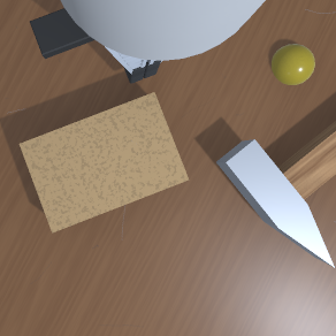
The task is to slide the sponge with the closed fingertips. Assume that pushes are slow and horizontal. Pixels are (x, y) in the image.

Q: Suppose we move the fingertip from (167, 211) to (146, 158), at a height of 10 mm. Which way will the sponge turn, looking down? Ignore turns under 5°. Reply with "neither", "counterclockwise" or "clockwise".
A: counterclockwise
